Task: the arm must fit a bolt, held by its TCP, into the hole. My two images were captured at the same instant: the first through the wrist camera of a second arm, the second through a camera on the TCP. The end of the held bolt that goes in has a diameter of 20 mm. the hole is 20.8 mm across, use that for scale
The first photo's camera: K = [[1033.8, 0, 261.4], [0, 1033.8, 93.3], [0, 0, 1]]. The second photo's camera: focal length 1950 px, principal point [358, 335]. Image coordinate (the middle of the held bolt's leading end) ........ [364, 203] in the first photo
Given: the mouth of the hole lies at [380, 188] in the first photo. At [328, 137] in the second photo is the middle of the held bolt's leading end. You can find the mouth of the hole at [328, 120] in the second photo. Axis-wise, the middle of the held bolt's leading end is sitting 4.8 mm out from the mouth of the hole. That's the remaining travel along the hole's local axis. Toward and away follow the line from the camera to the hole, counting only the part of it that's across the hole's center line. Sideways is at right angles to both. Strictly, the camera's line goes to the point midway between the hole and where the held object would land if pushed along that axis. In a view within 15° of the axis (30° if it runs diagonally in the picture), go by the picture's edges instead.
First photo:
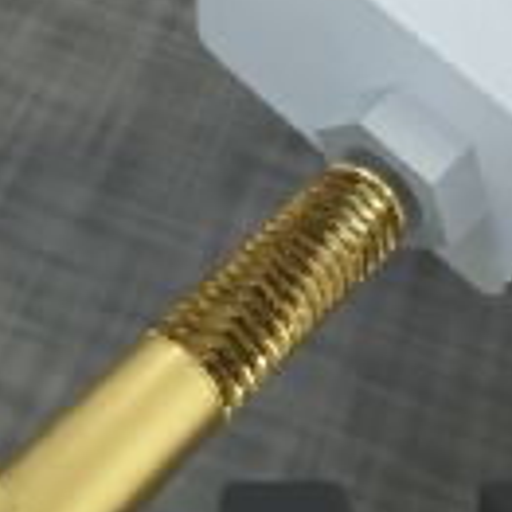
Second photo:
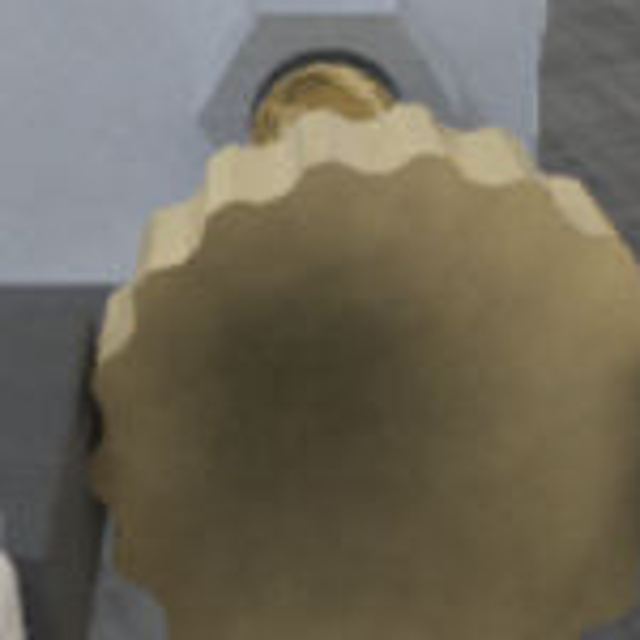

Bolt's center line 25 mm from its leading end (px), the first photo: [284, 281]
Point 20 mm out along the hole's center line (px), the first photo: [310, 255]
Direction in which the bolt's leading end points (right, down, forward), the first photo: [0.63, -0.49, 0.61]
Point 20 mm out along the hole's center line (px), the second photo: [328, 194]
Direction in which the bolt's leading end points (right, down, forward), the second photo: [-0.06, -0.33, 0.94]
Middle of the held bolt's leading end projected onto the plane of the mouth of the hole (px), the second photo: [328, 120]
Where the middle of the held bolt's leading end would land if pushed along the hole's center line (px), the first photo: [380, 188]
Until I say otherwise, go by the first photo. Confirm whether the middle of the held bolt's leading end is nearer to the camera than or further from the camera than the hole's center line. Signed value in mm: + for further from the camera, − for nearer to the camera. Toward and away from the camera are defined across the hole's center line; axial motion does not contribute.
0.0
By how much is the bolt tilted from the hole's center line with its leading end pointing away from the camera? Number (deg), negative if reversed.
14.3
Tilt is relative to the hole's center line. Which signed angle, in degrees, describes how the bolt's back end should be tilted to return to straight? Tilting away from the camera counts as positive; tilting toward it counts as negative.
+14.3°
